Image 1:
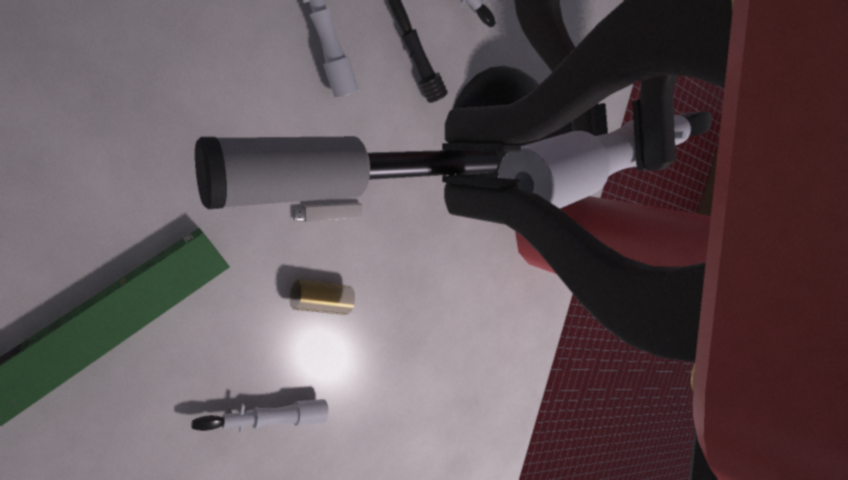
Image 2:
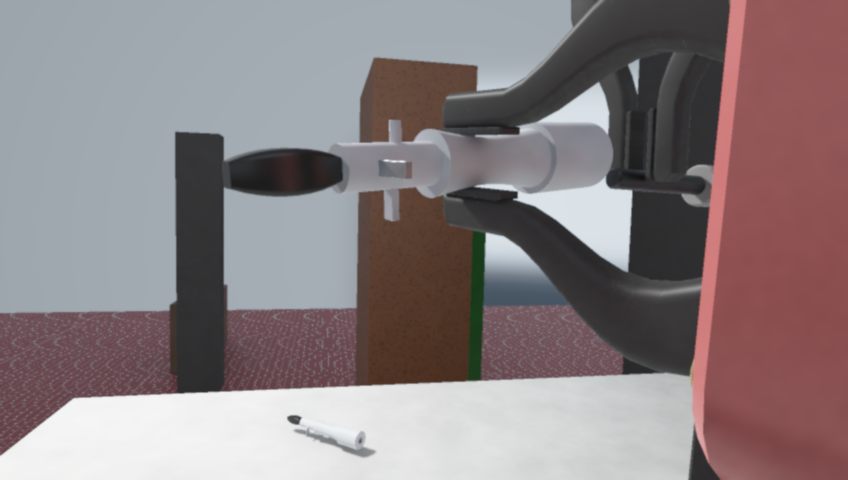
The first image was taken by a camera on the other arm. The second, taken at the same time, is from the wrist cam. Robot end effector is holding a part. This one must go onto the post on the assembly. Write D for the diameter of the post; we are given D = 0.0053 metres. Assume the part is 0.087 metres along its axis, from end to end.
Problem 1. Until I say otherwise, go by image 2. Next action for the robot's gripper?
Tilt the part's rear end 6° up in the image and 10° away from the camera, pivoting on its leading end. Shift the part 5.0 mm down in the image and 5.4 mm toward the camera. Then guide it straight on.
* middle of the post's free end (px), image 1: (492, 160)
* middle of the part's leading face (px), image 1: (524, 183)
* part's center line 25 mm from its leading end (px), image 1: (590, 160)
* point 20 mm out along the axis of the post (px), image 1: (556, 157)
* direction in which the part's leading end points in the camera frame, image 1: [-0.77, 0.30, -0.56]
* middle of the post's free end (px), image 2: (612, 178)
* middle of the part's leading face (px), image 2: (584, 155)
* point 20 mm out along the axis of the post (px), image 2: (548, 172)
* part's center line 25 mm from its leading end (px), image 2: (514, 158)
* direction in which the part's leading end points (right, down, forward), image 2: [0.80, -0.13, 0.58]
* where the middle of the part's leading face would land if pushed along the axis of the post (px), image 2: (598, 156)
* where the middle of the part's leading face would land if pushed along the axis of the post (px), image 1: (507, 185)
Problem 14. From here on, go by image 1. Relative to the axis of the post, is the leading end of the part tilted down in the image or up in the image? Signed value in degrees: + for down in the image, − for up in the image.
+10
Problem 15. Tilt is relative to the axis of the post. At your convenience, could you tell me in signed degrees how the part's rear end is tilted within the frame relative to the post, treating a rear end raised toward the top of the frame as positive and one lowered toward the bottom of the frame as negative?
+10°
